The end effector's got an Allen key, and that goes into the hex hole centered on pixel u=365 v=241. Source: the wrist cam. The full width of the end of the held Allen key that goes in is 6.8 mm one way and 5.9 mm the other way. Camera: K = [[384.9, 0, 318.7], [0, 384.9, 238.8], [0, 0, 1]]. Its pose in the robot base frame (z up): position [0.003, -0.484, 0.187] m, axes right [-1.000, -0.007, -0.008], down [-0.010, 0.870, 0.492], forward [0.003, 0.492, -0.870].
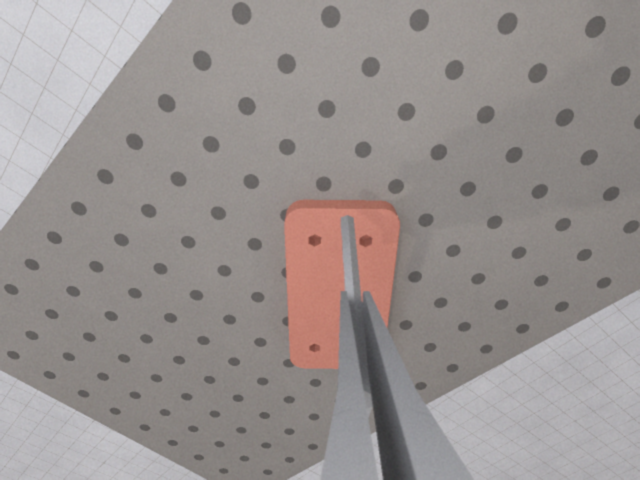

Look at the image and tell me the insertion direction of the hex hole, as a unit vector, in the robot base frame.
[0.00, 0.00, -1.00]
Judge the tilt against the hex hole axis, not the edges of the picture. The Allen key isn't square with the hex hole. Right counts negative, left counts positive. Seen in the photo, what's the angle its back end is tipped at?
3°
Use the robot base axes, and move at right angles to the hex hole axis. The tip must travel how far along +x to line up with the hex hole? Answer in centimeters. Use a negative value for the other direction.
-1.17
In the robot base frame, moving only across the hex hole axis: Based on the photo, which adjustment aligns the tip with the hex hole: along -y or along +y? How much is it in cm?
+y, 2.08 cm
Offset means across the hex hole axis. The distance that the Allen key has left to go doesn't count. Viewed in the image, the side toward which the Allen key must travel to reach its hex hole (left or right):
Right
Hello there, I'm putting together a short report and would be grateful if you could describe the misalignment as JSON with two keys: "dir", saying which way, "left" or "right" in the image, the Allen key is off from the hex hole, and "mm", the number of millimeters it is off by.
{"dir": "left", "mm": 7.4}
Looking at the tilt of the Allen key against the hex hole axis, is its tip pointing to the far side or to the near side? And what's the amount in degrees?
near side, 19°
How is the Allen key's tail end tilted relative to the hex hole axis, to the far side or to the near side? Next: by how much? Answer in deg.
far side, 19°
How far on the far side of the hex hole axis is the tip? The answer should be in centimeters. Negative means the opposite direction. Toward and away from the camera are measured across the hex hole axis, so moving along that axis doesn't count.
-2.27
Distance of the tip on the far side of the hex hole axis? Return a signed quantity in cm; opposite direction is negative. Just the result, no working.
-2.27
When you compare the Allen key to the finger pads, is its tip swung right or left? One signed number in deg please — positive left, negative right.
1
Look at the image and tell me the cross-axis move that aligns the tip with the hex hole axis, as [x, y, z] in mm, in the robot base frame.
[-11.7, 20.8, 0.0]
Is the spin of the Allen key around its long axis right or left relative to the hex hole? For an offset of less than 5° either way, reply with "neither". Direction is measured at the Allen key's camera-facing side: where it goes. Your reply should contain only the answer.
neither
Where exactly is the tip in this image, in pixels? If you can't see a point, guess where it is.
[346, 219]
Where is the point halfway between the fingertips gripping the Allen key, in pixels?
[353, 306]
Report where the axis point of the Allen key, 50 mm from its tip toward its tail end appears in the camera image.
[354, 314]
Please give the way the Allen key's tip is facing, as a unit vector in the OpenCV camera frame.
[-0.01, -0.75, 0.66]
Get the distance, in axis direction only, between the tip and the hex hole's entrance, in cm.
1.63 cm
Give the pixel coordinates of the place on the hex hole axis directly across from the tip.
[369, 257]
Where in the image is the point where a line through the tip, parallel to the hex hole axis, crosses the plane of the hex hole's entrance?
[345, 204]
